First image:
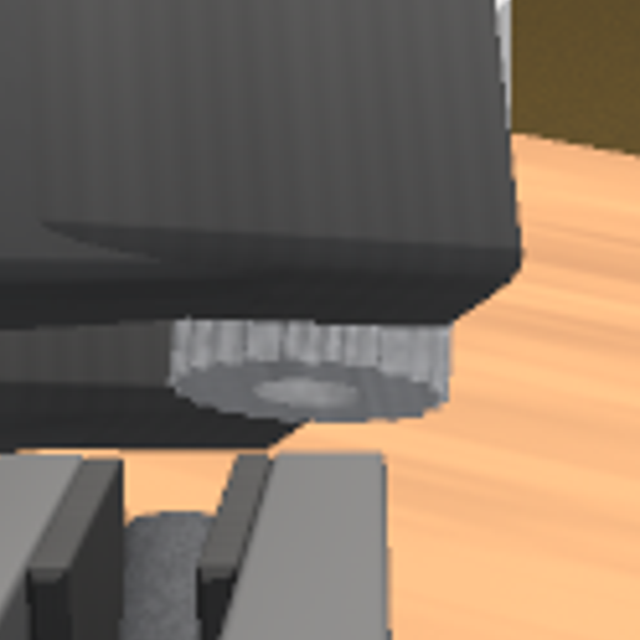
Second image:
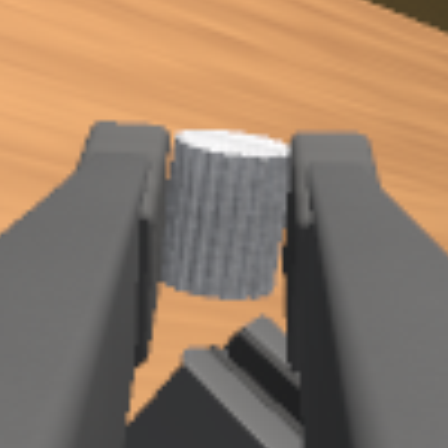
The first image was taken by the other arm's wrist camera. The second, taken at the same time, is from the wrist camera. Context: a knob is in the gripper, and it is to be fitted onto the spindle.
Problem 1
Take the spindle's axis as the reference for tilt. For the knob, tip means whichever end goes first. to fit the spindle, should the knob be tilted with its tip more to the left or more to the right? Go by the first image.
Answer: right
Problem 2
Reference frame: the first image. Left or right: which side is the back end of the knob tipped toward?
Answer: Right
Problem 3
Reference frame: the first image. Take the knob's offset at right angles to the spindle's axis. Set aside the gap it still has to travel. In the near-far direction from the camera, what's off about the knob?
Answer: It's too far from the camera.
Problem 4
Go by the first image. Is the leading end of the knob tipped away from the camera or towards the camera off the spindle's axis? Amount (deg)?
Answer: Away, 4°
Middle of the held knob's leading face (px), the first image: (309, 393)
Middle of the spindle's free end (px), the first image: (183, 525)
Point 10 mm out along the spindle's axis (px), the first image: (192, 336)
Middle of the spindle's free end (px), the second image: (206, 354)
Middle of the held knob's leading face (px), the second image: (214, 281)
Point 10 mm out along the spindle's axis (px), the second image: (209, 279)
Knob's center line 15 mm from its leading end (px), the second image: (231, 168)
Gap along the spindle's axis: 8 mm
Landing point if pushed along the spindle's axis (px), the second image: (212, 336)
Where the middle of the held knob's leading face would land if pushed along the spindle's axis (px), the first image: (305, 535)
